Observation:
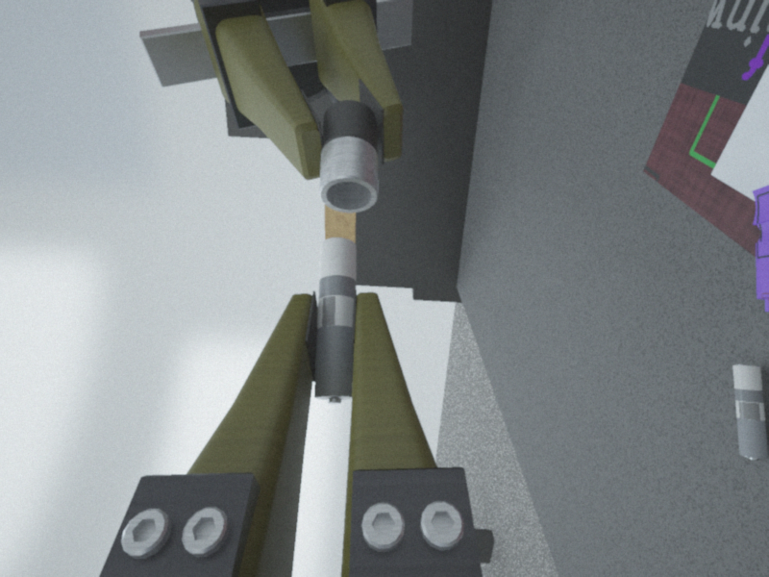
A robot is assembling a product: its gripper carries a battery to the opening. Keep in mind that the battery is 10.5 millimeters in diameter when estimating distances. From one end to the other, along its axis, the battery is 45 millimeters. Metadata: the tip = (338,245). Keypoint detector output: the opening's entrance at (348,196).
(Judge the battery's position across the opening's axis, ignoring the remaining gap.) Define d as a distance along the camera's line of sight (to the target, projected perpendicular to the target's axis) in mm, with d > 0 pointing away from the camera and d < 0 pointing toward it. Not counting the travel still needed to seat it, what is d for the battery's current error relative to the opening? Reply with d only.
23
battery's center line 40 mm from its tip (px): (335,382)
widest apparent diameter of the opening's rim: 45 px
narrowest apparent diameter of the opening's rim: 28 px
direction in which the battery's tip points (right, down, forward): [-0.02, -0.93, 0.36]
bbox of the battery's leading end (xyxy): [321, 236, 355, 252]
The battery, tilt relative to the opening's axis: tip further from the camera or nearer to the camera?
nearer
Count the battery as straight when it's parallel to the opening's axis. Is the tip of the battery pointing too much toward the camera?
Yes
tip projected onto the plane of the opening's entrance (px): (338,243)
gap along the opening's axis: 0.000 m
